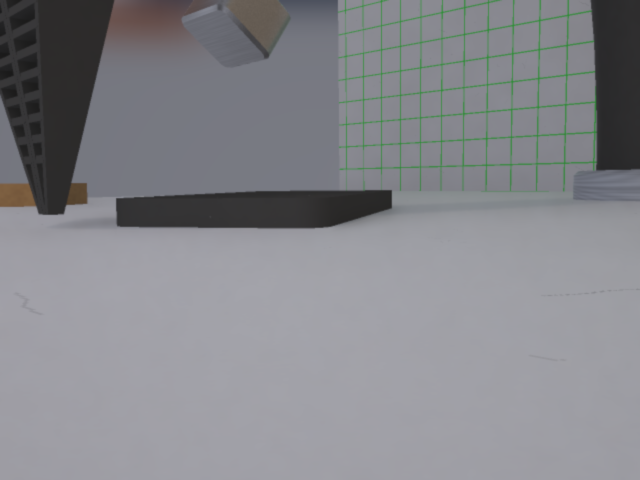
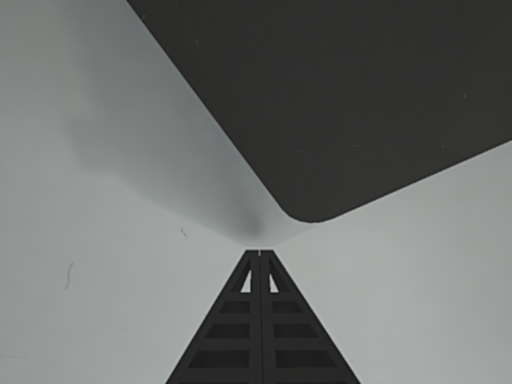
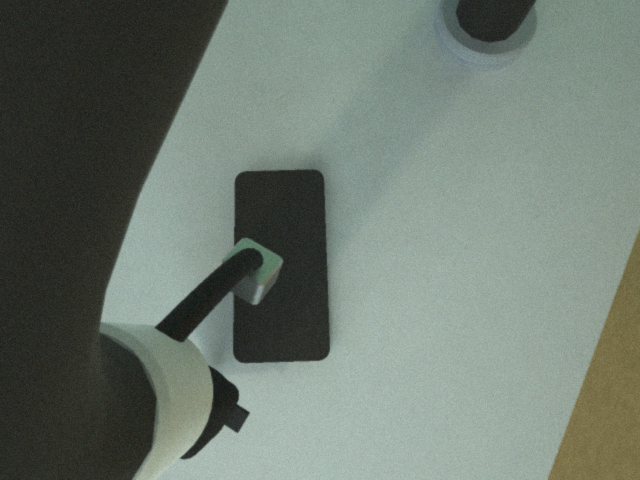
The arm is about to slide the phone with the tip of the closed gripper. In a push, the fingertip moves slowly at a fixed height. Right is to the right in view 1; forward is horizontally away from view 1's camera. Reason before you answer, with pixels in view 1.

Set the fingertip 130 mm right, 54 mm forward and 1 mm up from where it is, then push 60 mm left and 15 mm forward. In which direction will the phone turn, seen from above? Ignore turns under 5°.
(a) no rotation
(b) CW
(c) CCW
Center of mass: (283, 204)
Path: (418, 202) to (275, 203)
Looking along the push, its line passes 1 mm left of the center of mass.
That leaves almost no lever to turn it.
Answer: a
